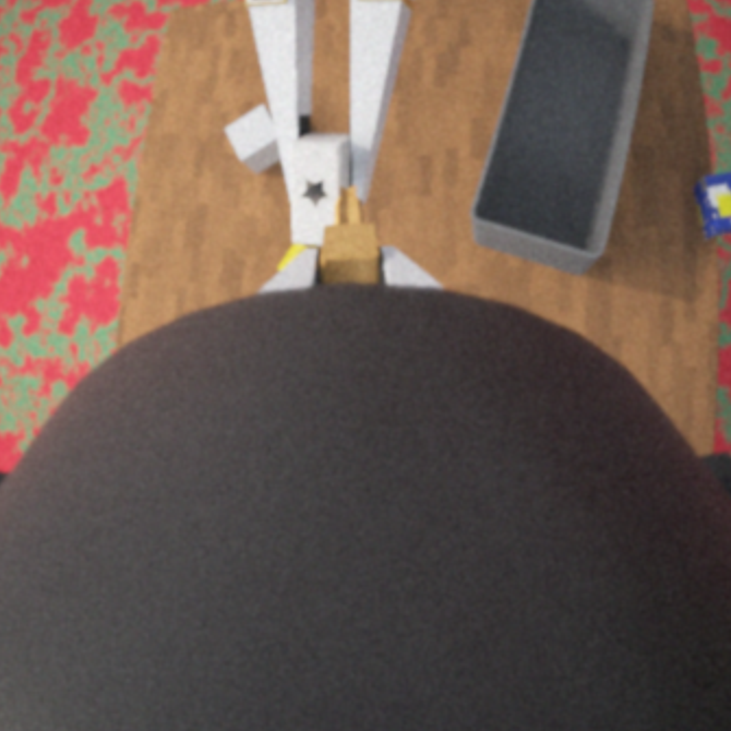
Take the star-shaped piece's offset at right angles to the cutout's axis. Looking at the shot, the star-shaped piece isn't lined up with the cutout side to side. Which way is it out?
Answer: Right
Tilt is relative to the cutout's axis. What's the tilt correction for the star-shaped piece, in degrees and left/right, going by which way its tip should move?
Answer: 15° right
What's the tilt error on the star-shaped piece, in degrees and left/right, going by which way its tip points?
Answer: 15° left
